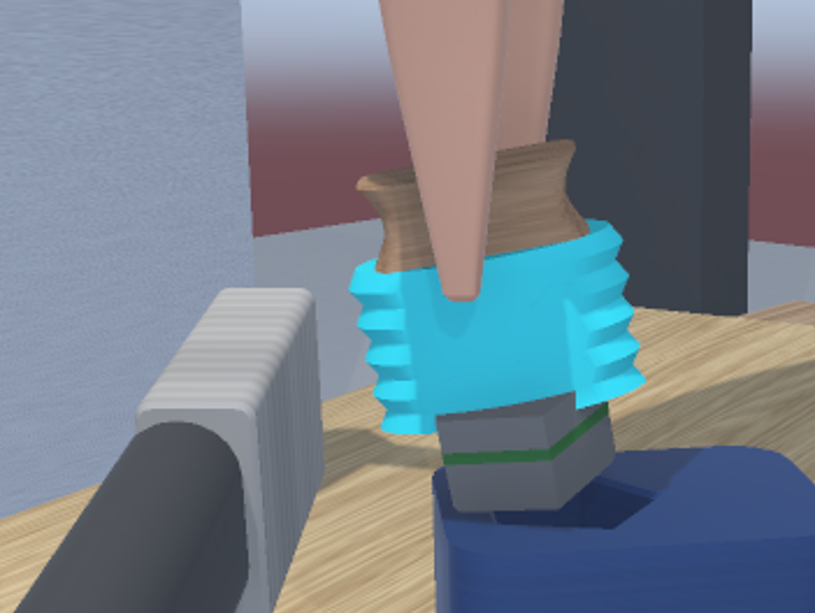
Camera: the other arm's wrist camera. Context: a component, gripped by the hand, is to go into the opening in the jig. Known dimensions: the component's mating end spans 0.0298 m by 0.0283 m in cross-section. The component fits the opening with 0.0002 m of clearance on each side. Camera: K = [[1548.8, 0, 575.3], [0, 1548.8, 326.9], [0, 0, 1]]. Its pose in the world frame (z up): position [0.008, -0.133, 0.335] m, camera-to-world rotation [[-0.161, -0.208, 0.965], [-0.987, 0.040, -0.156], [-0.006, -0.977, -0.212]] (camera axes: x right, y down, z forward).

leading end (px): (528, 477)
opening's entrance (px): (566, 499)
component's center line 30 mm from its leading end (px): (496, 315)
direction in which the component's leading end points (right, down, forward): [0.17, 0.92, 0.34]
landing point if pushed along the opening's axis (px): (528, 504)
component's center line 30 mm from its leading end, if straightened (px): (525, 306)
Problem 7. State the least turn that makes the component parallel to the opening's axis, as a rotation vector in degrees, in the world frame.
[10, 7, 0]
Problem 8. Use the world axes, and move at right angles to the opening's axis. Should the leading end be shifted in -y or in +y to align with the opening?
-y
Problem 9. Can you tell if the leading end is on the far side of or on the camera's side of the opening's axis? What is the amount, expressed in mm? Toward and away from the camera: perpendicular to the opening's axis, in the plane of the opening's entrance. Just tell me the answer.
camera's side, 2.4 mm
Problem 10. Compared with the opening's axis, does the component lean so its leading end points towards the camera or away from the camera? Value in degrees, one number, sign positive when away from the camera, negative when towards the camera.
8
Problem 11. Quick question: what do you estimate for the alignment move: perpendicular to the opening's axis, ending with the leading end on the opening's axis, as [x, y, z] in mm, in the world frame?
[1.4, -6.9, 0.0]
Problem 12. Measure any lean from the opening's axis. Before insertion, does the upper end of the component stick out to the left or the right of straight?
left
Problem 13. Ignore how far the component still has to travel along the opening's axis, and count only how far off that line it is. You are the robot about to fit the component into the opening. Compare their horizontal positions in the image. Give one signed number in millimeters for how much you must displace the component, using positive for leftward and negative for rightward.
-6.6 mm
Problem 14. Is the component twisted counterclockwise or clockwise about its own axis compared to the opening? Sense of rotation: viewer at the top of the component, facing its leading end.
clockwise
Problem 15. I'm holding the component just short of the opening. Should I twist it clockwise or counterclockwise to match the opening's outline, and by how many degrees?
Counterclockwise, 6 degrees.
